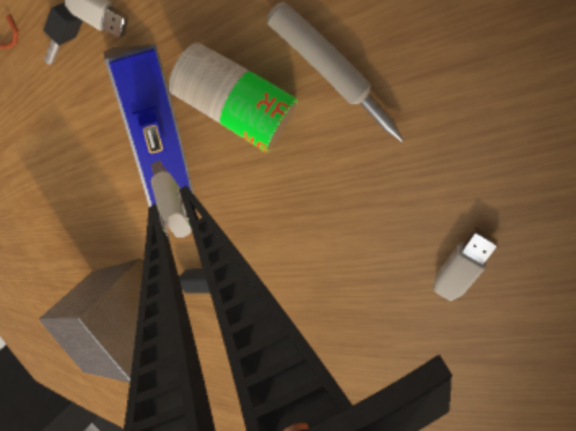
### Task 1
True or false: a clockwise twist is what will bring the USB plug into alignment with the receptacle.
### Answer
True
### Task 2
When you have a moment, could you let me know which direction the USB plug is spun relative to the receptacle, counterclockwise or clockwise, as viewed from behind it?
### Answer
Counterclockwise
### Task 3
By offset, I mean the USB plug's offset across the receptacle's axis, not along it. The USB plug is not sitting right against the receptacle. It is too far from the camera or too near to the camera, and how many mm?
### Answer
Too far from the camera, by 6 mm.
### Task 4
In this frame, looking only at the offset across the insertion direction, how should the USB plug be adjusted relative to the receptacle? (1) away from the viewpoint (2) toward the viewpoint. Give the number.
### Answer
2
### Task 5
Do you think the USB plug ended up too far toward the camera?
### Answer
No
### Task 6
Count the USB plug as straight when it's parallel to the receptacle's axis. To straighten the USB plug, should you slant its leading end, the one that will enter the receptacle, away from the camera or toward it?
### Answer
away
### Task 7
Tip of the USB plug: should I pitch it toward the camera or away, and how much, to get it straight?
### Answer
Away, 6°
